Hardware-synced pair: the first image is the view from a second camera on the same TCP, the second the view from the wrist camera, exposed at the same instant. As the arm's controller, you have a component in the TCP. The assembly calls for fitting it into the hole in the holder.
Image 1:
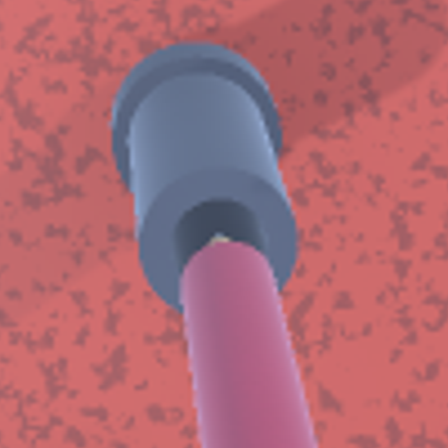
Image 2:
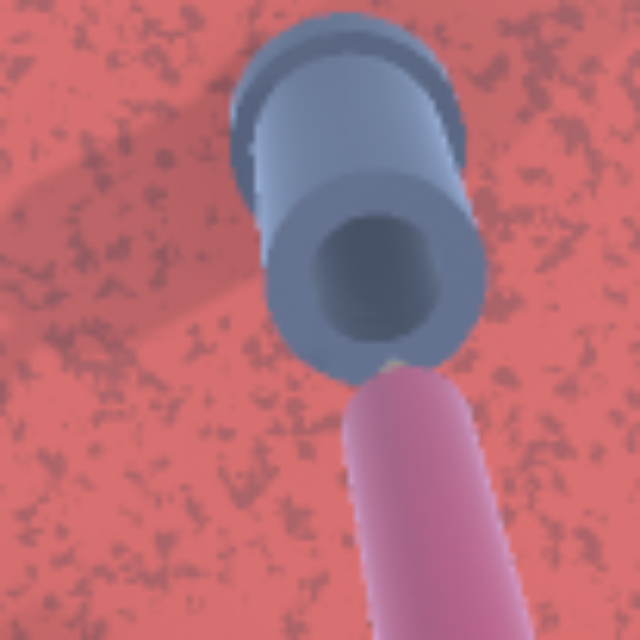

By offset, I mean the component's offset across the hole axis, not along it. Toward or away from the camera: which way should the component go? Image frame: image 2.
Toward the camera

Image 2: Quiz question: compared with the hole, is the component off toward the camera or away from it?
Away from it

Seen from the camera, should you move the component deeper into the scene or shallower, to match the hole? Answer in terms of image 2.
Shallower
